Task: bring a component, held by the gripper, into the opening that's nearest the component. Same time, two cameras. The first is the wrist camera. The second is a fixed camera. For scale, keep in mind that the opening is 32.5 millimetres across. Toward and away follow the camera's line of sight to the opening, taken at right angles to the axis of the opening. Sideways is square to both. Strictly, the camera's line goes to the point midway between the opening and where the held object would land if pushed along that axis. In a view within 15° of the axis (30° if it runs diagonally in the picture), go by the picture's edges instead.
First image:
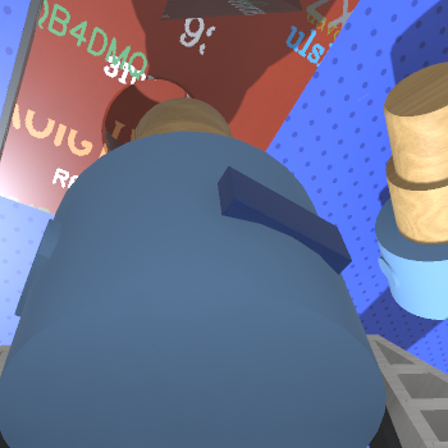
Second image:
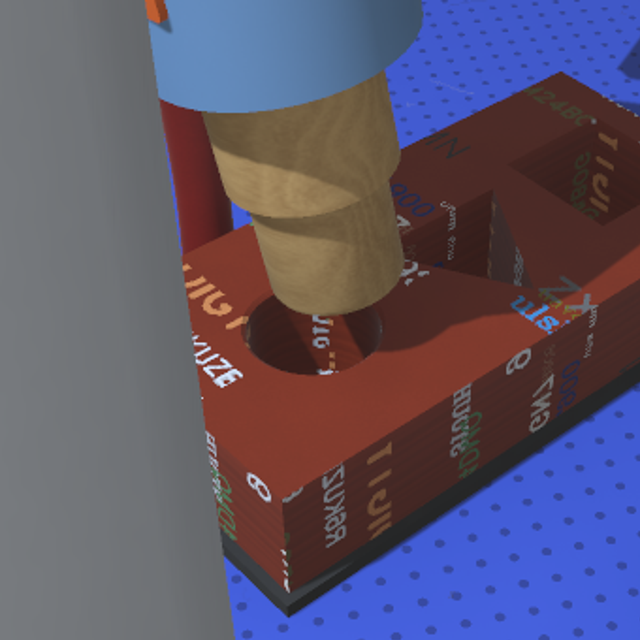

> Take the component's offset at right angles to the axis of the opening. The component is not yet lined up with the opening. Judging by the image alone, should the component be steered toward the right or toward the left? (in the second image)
Toward the left
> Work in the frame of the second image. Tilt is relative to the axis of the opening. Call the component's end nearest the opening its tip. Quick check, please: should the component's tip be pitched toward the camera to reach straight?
No
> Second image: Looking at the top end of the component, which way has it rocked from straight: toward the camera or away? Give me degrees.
Away from the camera, 3°
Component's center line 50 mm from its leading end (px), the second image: [290, 79]
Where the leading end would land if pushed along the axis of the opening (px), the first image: [173, 130]
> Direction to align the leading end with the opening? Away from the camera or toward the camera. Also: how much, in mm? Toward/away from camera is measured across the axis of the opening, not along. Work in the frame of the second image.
Away, 1.6 mm
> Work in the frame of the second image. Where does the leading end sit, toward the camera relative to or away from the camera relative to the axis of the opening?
Toward
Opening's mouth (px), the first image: [154, 135]
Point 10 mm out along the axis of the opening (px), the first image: [158, 147]
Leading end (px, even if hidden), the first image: [182, 151]
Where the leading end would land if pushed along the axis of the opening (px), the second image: [340, 329]
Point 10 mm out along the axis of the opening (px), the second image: [312, 293]
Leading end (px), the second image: [338, 275]
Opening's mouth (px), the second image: [313, 325]
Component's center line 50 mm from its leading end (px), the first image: [185, 243]
